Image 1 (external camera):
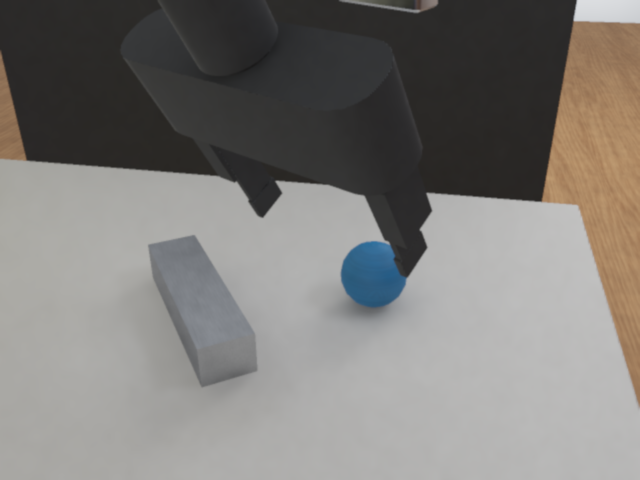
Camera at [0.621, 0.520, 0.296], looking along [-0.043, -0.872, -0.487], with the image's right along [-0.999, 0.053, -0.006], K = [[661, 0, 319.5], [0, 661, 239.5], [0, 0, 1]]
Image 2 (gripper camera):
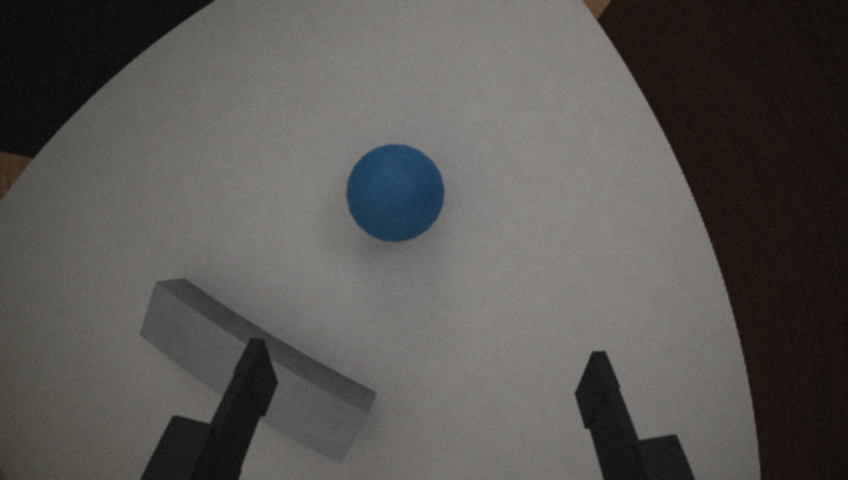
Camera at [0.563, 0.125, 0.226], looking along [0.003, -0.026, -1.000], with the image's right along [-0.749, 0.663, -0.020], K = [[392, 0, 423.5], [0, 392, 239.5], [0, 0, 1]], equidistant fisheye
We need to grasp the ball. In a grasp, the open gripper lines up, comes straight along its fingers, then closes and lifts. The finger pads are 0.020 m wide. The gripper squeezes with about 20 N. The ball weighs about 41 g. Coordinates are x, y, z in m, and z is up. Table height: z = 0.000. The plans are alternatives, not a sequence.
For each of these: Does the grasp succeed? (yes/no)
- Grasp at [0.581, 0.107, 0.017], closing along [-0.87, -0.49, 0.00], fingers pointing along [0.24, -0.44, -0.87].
yes
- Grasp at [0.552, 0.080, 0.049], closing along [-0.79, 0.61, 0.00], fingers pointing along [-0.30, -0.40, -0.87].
no
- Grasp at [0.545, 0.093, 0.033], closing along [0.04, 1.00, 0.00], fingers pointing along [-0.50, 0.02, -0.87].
yes
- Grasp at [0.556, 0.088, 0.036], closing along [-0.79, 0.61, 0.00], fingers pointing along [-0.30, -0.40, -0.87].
yes
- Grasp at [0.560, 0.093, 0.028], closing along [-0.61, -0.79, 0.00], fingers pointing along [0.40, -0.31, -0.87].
yes
